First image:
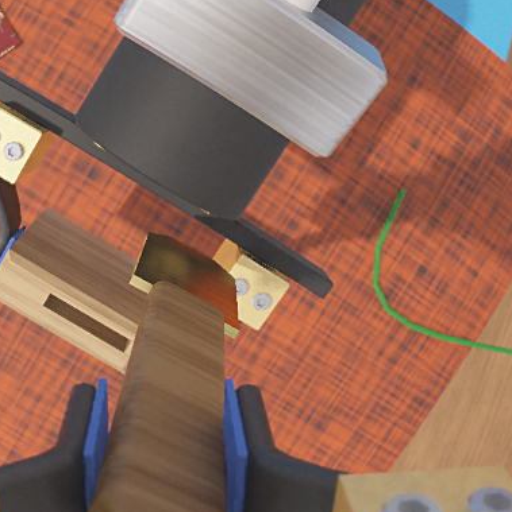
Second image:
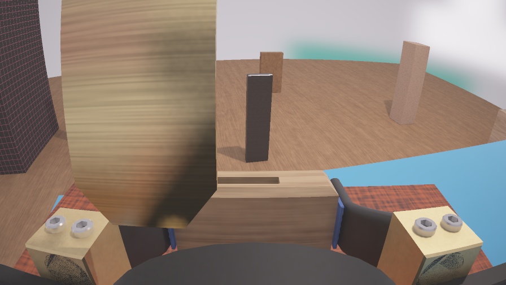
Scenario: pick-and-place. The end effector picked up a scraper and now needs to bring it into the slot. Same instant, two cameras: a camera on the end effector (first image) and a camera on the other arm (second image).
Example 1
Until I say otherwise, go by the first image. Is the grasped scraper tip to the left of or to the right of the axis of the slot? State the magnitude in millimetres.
24 mm right
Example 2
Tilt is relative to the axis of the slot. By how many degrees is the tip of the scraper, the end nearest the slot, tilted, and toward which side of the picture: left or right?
2° to the right
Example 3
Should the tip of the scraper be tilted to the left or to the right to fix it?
The tip should be tilted to the left.
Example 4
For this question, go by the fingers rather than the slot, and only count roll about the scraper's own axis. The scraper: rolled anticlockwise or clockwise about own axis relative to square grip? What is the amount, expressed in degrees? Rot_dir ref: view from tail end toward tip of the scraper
28° clockwise
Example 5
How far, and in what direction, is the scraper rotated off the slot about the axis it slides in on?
4 degrees counterclockwise
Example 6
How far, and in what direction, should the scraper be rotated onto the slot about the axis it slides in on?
4 degrees clockwise
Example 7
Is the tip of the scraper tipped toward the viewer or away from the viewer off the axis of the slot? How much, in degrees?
1° toward
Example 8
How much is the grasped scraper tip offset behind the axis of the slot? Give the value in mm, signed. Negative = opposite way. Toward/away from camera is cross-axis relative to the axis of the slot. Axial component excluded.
-32
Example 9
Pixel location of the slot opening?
[87, 323]
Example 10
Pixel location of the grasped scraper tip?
[191, 250]
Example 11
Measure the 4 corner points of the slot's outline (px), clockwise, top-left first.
[50, 292], [132, 340], [124, 353], [42, 305]
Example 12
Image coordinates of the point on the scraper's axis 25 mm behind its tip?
[188, 280]
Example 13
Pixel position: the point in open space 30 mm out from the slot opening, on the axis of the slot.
[71, 366]
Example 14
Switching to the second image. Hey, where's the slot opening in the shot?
[232, 180]
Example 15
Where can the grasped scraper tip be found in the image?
[148, 225]
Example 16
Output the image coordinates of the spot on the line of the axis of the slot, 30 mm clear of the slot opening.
[230, 81]
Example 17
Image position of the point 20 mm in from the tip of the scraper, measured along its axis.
[135, 115]
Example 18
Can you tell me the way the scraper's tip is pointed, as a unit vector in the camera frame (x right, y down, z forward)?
[-0.02, 0.96, 0.27]
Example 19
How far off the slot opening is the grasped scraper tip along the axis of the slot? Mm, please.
9 mm
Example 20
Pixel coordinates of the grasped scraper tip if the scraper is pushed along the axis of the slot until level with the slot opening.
[156, 260]
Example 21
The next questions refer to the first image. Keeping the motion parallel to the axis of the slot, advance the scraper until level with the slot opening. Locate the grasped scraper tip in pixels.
[191, 241]
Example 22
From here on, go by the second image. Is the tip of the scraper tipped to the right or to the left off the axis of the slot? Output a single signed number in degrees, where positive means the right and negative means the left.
-2
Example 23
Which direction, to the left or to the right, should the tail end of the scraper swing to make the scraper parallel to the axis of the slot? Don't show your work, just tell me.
left
